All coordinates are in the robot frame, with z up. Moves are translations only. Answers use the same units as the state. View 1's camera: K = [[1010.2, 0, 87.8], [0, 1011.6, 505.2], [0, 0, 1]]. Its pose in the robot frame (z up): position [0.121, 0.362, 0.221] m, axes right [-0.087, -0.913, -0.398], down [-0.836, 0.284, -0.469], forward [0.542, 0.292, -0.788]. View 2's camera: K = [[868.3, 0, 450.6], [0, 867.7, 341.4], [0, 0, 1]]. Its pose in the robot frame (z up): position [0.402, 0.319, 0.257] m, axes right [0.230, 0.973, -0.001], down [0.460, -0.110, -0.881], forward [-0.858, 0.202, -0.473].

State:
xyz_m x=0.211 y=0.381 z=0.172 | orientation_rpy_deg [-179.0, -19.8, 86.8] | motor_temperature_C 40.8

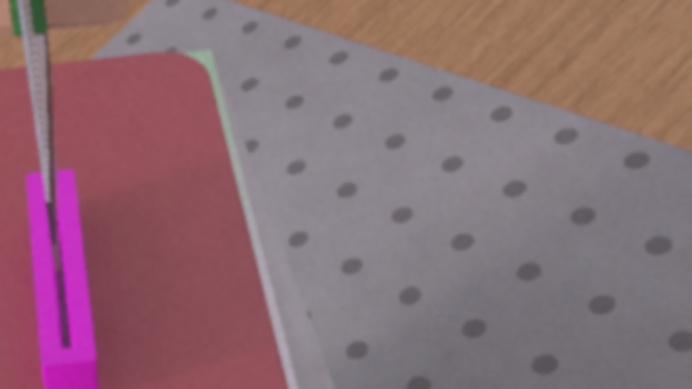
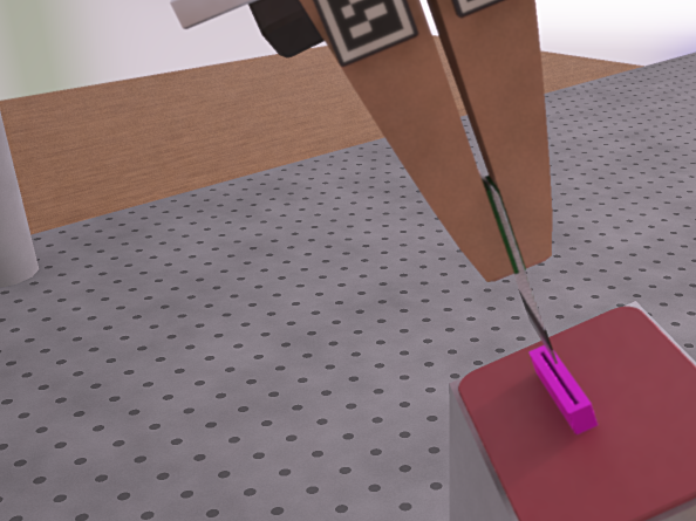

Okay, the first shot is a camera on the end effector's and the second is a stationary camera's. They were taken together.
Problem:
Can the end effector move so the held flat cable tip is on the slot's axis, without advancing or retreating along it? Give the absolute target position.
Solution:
x=0.211 y=0.382 z=0.172
